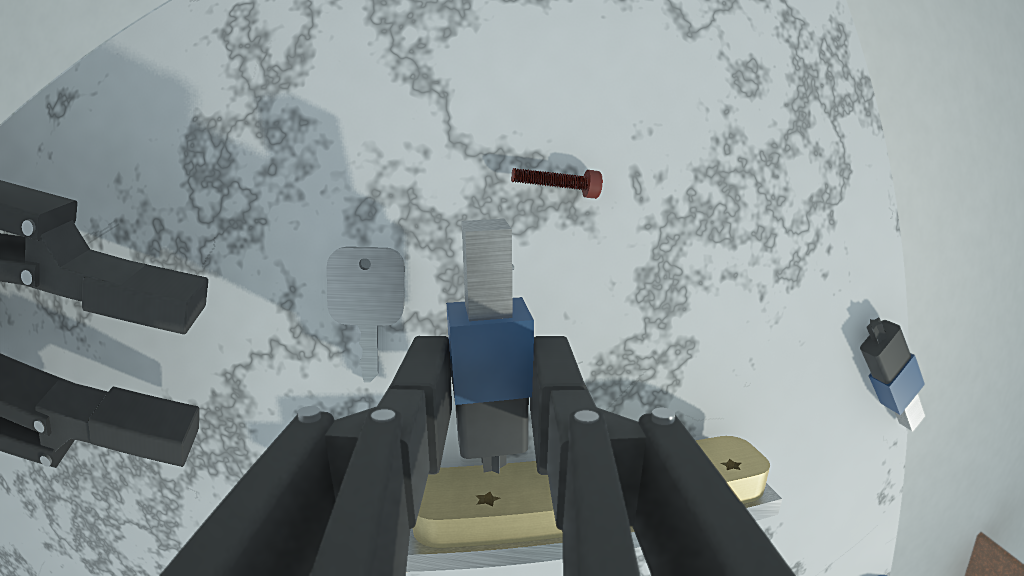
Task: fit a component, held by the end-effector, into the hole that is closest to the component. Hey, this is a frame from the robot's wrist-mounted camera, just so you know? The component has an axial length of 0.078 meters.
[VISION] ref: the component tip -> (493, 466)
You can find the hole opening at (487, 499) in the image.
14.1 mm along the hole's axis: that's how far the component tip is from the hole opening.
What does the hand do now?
Tilt the component's back end 8.6° to the far side, pivoting on its tip. Roll it 2.1° clockwise, as seen from its back end. Move the component 2.3 mm left and 1.4 mm to the far side. Then guide it straight in.
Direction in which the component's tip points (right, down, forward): [0.02, 0.93, 0.36]
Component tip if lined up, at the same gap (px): (485, 464)
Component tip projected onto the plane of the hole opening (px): (494, 501)
